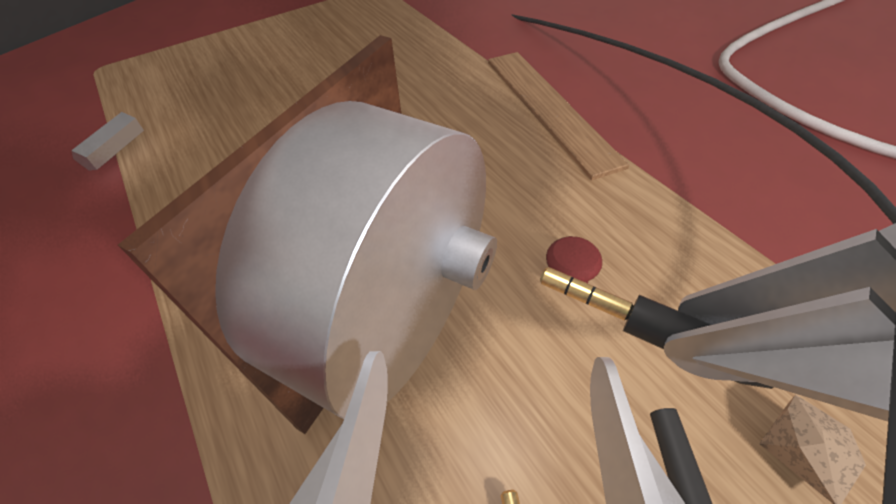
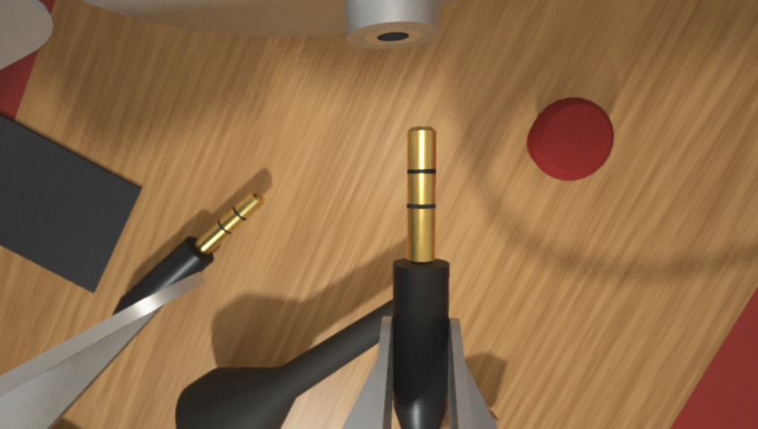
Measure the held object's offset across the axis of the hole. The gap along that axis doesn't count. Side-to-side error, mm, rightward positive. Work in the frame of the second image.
5.2 mm

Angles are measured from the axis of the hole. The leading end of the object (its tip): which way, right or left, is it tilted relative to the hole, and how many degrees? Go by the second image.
Right, 3°

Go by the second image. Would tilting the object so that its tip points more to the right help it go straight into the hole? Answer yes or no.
no
